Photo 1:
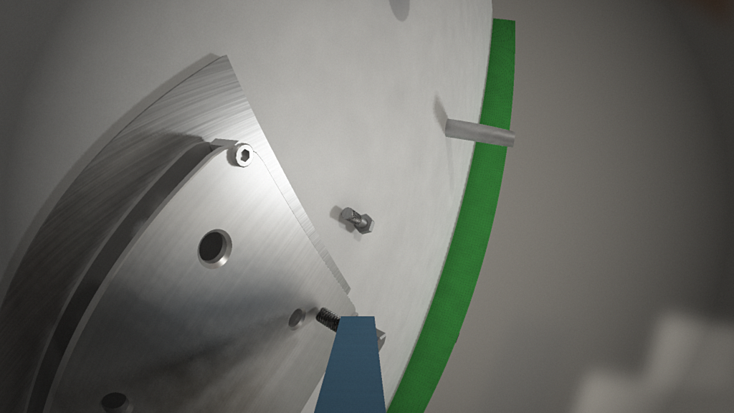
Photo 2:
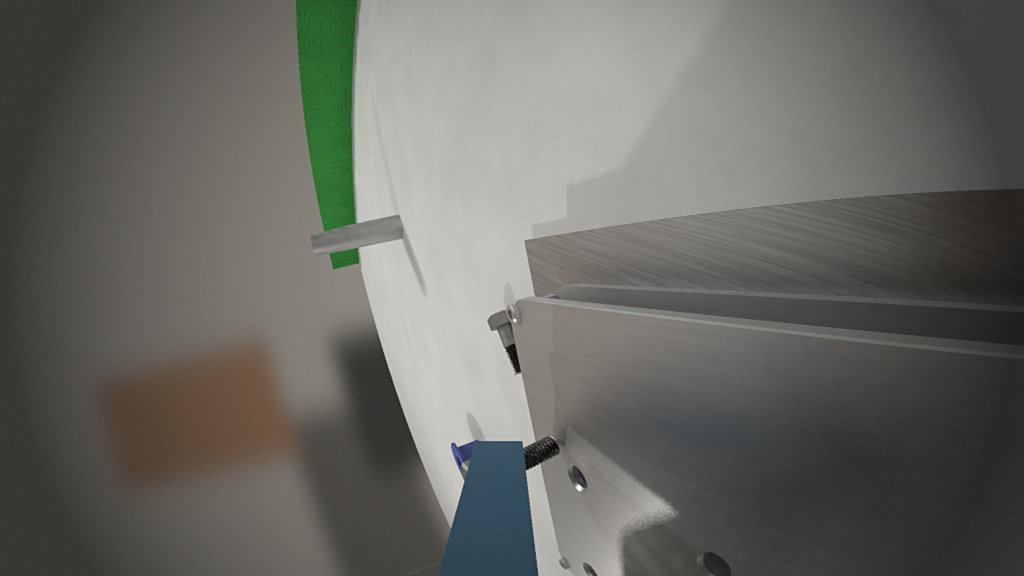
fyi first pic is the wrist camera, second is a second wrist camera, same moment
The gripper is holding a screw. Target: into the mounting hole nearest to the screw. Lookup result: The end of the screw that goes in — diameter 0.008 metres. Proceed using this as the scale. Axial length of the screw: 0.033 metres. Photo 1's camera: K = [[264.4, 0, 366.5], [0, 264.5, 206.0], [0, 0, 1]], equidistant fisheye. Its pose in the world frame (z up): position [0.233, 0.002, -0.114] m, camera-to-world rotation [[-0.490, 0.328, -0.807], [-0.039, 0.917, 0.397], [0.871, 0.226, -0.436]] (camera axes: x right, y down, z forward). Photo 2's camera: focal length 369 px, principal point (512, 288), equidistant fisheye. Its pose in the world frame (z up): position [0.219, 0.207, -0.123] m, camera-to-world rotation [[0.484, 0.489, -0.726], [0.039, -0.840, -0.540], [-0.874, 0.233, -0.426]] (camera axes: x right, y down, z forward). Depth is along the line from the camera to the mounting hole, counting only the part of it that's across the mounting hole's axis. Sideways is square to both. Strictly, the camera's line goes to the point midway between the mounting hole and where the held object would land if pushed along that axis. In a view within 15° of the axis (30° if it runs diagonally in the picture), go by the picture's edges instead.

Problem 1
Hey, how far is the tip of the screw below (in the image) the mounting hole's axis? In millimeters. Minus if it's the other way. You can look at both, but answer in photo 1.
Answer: -7.5
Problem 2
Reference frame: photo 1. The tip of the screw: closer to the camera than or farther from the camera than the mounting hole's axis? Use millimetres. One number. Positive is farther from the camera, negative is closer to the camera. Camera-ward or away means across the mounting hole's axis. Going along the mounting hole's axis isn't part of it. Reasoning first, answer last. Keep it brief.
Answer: Photo 1: tip at (320, 313), mounting hole at (297, 319)
Photo 2: tip at (553, 445), mounting hole at (577, 478)
Let g be the gap along the axis, d the offset away from photo 1's camera, and s the offset downward in photo 1
s ≈ -7.5 mm
In photo 1 it looks 8.2 mm out along the axis: 0.86 g + 0.51 d + 0.02 s = 8.2
In photo 2 it looks -14.6 mm across the axis (down is positive): -0.79 d + 0.61 s = -14.6
Solving: g = 2.2 mm, d = 12.7 mm
=> +12.7
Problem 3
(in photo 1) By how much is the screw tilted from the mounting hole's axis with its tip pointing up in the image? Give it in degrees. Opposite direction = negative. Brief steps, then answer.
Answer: Tip at (320, 313)
30 mm back along its center line: (373, 344)
If it were straight, that would be at (375, 339)
The difference has a component of 5.0 px down in the image
At about 2.21 px/mm, that's 5.0 / 2.21 = 2.3 mm
Its rear end leans asin(2.3 / 30) = 4° that way, so its tip points up in the image
=> +4
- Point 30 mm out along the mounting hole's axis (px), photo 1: (355, 350)
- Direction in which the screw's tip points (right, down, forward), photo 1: [-0.84, -0.30, 0.44]
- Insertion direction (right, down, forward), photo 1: [-0.87, -0.23, 0.44]
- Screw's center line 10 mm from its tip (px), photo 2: (530, 456)
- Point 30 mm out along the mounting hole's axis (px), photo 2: (500, 517)
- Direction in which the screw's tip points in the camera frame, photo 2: [0.85, -0.20, 0.49]
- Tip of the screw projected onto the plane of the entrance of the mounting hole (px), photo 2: (558, 442)
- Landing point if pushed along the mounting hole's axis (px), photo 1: (316, 311)
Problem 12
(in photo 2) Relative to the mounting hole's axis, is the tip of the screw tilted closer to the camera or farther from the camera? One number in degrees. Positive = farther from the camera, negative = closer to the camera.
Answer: +5
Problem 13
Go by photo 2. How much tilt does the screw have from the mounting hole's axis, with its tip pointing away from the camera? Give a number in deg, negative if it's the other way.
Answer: +5
